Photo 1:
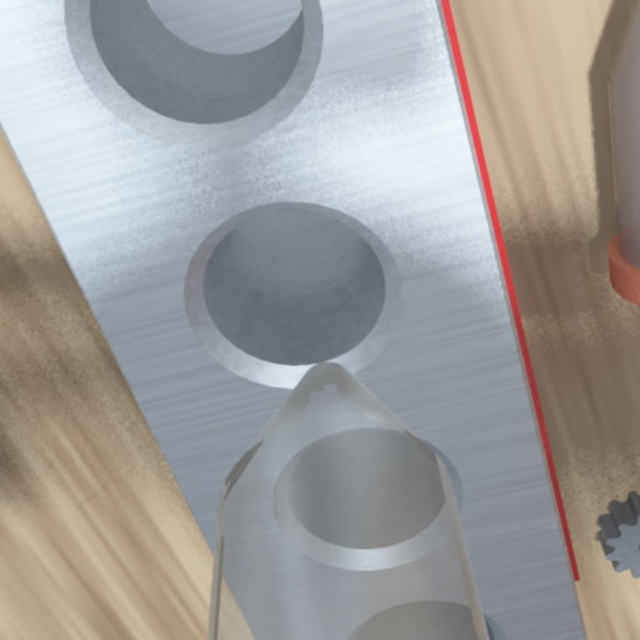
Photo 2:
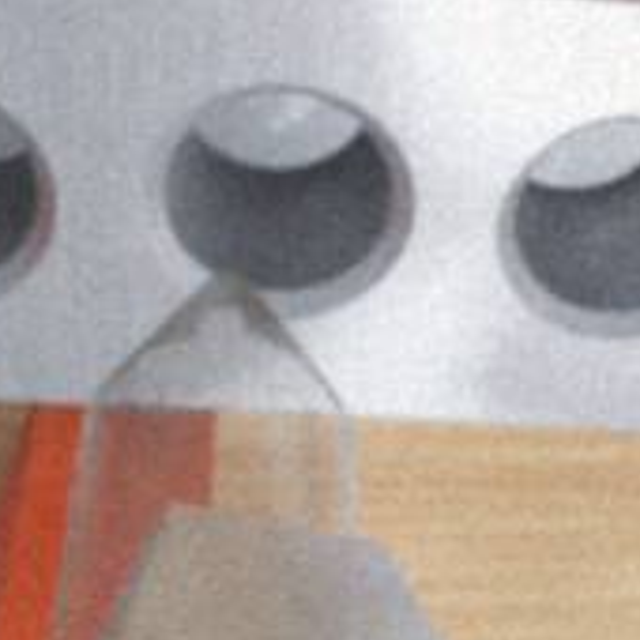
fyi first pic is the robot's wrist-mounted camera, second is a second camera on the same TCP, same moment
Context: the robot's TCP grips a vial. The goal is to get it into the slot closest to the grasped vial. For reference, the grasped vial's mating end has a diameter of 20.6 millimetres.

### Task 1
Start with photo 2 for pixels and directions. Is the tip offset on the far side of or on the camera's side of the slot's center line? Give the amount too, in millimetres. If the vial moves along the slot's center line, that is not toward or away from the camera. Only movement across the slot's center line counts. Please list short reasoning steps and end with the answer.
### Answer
Photo 2: tip at (227, 297), slot at (277, 207)
Photo 1: tip at (327, 381), slot at (294, 300)
Let g be the gap along the axis, d the offset away from photo 2's camera, and s the offset to the right in photo 2
s ≈ -4.2 mm
In photo 2 it looks 7.7 mm out along the axis: 0.5 g + 0.86 d + 0.03 s = 7.7
In photo 1 it looks 8.3 mm out along the axis: 0.53 g - 0.32 d - 0.79 s = 8.3
Solving: g = 11.0 mm, d = 2.7 mm
Answer: Far side, 2.7 mm

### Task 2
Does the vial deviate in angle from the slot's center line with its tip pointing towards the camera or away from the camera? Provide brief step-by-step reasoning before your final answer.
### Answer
Tip at (227, 297)
20 mm back along its center line: (217, 458)
If it were straight, that would be at (220, 448)
The difference has a component of 10.4 px away from the camera
At about 10.28 px/mm, that's 10.4 / 10.28 = 1.0 mm
Its back end leans asin(1.0 / 20) = 3° that way, so its tip points towards the camera
Answer: Towards

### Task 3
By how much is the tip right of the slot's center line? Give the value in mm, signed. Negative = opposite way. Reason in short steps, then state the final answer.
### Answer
Tip at (227, 297), slot at (277, 207)
Gap along the axis ≈ 11.0 mm
Pushed straight in, it lands at (230, 231)
Its miss has a component of 47.0 px left
Scale that way ≈ 11.08 px/mm
Offset = 47.0 / 11.08 = 4.2 mm
Answer: -4.2
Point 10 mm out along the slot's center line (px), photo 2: (278, 266)
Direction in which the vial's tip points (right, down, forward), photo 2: [0.06, -0.77, 0.63]
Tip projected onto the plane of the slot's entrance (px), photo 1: (327, 324)

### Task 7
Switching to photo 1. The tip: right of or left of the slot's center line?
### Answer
Right
